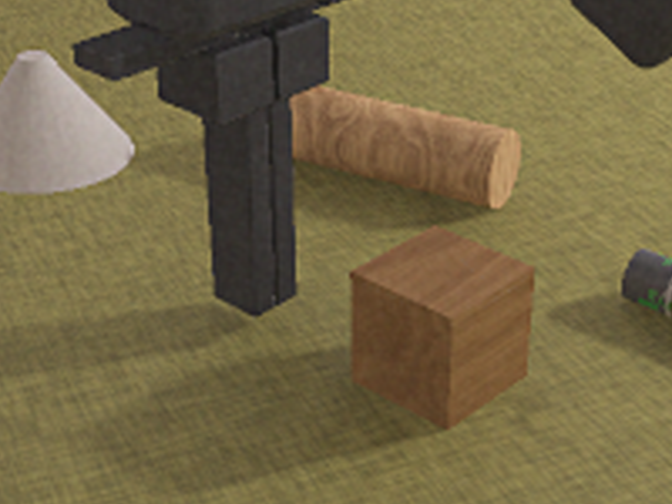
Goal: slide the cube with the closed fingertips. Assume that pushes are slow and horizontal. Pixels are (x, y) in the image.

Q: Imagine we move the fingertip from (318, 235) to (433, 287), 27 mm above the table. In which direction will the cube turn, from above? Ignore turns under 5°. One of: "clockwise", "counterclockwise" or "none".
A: none
